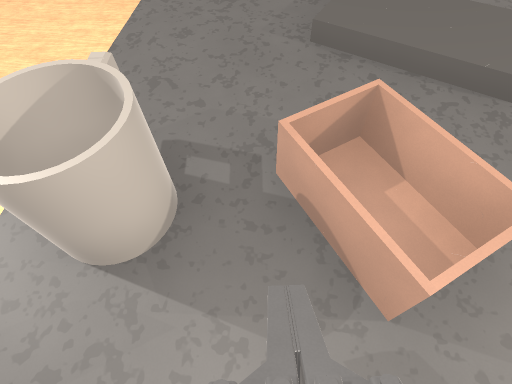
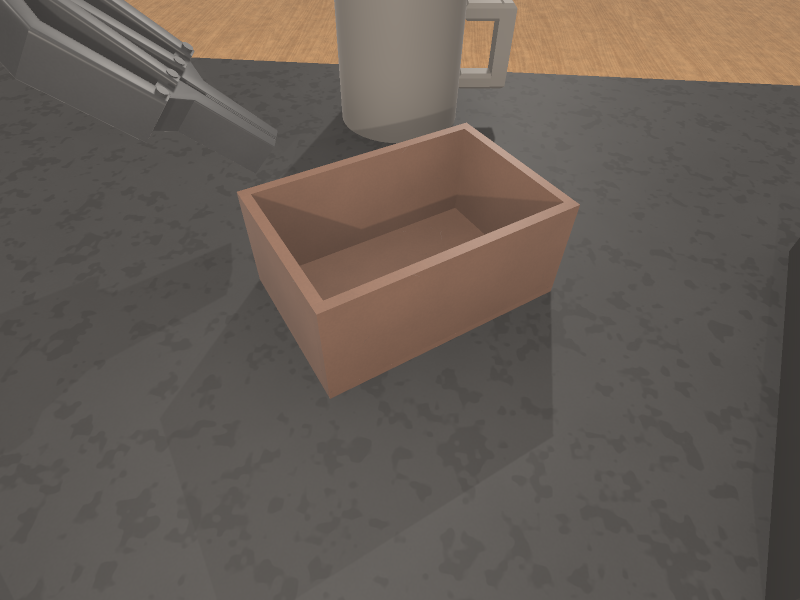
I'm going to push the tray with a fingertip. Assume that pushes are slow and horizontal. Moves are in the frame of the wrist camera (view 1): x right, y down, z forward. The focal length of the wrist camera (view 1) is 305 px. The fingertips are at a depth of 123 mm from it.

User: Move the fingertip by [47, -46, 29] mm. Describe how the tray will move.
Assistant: It slides along with almost no turn.

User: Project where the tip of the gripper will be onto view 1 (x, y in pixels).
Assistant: [374, 190]

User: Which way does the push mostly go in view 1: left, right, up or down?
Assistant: up

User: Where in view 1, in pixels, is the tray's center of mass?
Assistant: [380, 193]

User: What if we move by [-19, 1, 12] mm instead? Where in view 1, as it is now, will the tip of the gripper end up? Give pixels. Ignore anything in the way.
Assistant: [241, 294]
